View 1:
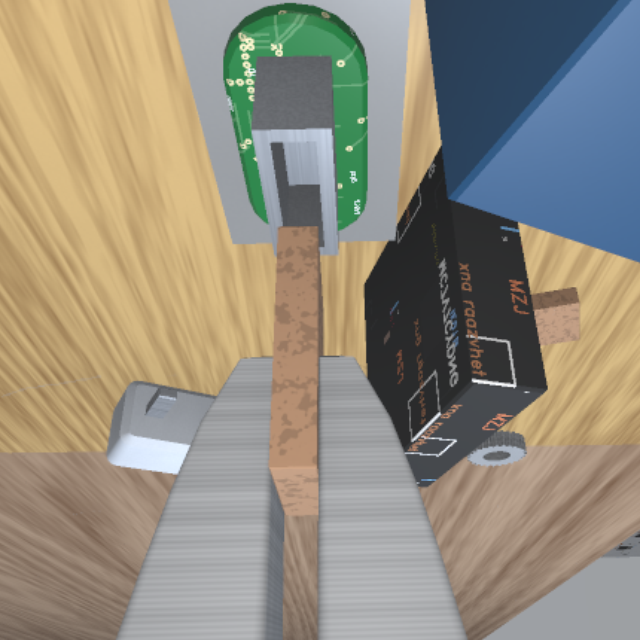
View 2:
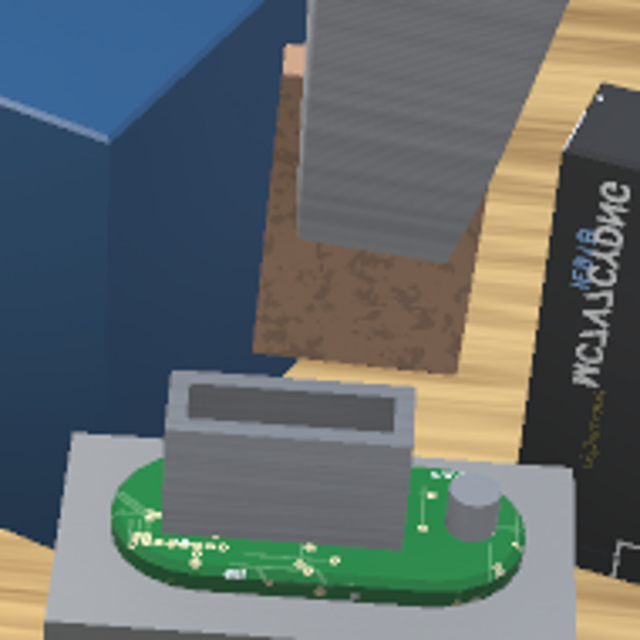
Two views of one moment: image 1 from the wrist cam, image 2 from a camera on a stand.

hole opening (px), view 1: (299, 200)
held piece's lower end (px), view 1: (302, 270)
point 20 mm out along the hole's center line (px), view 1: (297, 306)
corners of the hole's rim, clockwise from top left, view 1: (269, 142), (316, 141), (324, 247), (286, 248)
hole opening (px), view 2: (291, 407)
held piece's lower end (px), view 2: (355, 350)
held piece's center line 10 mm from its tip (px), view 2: (365, 277)
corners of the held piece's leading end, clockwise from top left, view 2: (255, 323), (458, 346), (456, 377), (252, 354)
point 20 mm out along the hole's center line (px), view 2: (301, 263)
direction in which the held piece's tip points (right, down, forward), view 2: [-0.07, 0.65, 0.75]
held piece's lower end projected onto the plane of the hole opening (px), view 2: (350, 411)
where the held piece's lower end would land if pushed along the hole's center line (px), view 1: (303, 228)

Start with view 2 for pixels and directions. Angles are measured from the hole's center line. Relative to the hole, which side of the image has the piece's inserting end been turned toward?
Left

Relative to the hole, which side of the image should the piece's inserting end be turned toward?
Right

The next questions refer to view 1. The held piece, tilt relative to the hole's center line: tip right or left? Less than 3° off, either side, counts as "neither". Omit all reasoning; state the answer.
neither
